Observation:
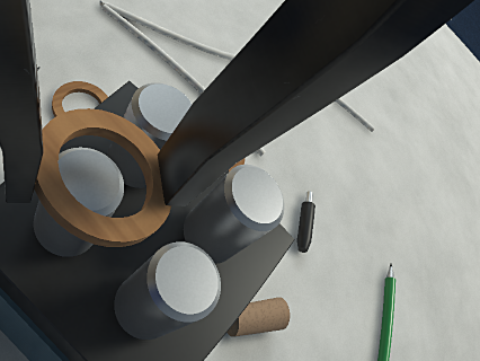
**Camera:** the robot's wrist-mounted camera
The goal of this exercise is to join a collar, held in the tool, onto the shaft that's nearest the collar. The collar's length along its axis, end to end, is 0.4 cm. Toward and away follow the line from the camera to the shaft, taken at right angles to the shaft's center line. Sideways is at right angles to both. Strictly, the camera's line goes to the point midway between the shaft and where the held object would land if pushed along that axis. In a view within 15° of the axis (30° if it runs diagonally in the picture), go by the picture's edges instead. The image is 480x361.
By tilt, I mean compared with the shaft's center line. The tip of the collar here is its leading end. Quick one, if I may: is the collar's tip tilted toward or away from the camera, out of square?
Toward
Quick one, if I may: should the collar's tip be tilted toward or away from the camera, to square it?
Away
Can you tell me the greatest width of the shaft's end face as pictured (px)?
68
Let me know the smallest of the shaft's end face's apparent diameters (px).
59
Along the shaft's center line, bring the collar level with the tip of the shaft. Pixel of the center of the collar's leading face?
[90, 200]
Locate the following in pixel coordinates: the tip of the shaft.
[86, 179]
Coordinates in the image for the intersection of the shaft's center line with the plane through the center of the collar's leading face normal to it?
[97, 155]
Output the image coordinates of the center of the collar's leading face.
[101, 177]
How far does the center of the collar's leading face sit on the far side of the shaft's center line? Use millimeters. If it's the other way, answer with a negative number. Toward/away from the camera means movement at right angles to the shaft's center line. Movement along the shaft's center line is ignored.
-5.9
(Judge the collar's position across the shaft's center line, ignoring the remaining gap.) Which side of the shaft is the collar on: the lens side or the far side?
the lens side
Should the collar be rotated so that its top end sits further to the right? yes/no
no
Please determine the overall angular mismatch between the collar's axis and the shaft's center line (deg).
10
